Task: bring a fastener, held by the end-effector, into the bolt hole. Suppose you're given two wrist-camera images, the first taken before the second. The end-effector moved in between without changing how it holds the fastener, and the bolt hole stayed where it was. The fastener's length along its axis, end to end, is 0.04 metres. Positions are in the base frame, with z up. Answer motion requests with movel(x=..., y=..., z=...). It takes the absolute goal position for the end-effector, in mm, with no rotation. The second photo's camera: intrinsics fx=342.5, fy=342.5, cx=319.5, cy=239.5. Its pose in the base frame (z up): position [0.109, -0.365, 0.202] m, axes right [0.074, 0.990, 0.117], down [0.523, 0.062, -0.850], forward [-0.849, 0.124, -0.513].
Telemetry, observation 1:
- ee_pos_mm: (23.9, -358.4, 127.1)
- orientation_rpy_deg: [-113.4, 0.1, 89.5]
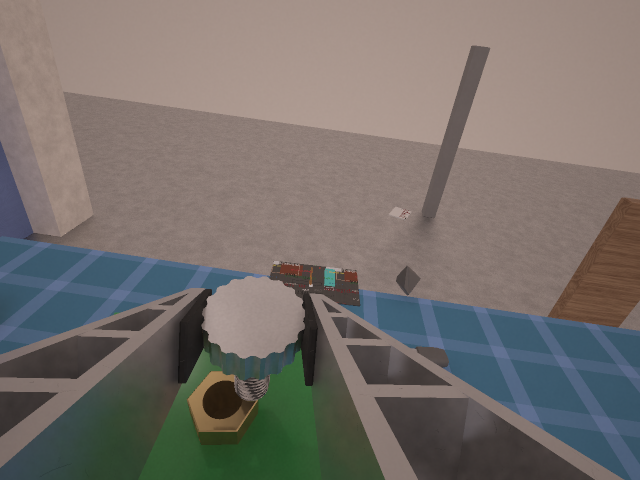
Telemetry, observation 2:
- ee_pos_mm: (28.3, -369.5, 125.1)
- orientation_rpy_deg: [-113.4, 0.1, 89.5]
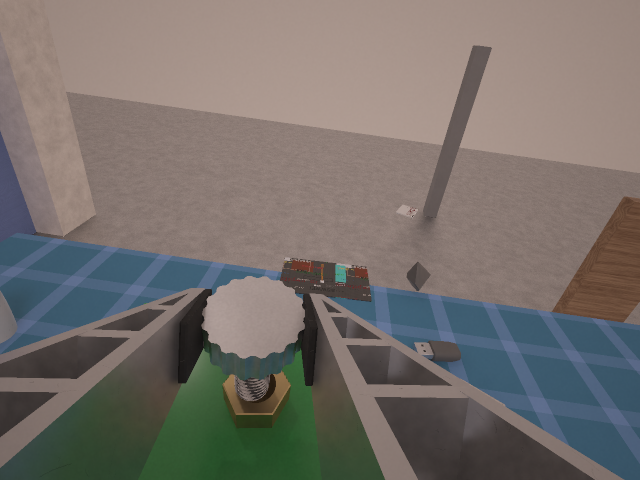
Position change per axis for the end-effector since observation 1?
(4.4, -11.1, -2.0)
